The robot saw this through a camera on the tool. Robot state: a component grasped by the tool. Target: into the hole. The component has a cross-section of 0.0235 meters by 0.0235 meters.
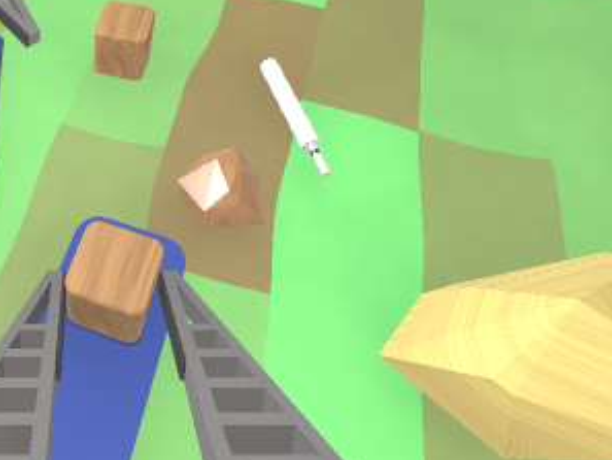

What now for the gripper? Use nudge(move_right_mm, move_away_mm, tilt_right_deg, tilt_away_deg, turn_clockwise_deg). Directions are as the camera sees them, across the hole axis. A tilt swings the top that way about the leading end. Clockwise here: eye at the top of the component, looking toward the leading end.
nudge(0.0, -0.1, 0, 0, 0)

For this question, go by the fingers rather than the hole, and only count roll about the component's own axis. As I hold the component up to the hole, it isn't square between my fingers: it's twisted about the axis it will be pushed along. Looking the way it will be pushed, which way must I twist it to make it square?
Counterclockwise

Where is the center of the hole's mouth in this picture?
(112, 299)

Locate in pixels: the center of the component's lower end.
(112, 298)

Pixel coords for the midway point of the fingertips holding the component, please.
(112, 278)

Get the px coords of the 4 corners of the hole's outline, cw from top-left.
(89, 252), (160, 277), (137, 350), (61, 321)

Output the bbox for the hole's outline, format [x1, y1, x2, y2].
[61, 252, 160, 350]

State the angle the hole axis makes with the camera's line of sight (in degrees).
20

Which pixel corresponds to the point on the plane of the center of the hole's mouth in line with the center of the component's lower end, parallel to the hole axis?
(112, 298)

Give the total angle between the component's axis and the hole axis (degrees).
0

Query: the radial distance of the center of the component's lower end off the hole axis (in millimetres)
0.1
